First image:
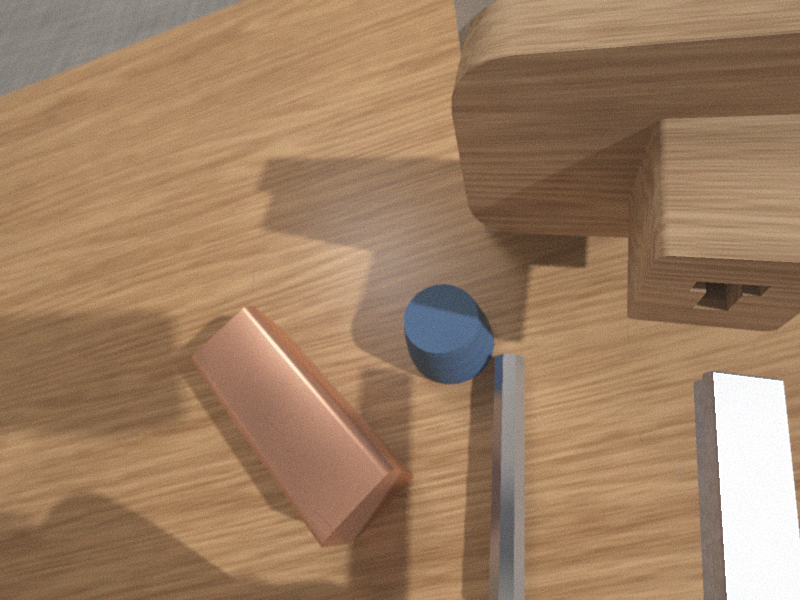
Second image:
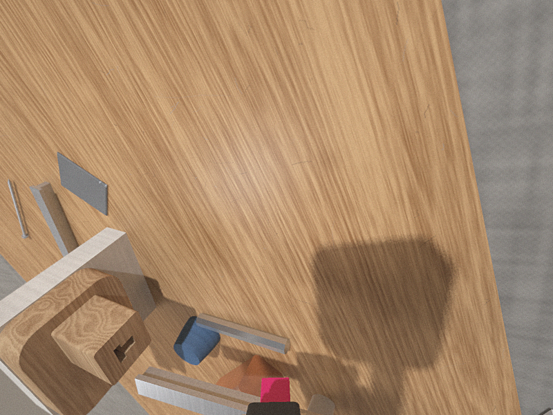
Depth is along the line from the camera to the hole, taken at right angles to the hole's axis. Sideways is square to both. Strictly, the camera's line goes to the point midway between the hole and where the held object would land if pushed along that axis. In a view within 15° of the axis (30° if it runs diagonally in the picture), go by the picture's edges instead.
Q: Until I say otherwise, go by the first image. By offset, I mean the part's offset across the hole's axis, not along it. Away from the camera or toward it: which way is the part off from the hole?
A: toward
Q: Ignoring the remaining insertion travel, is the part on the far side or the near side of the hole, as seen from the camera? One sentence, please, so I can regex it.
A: It is on the near side.
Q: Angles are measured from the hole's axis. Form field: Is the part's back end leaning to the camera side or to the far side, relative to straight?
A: The back end leans 8° to the far side.
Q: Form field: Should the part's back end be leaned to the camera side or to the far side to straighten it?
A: The back end should be leaned 8° to the camera side.
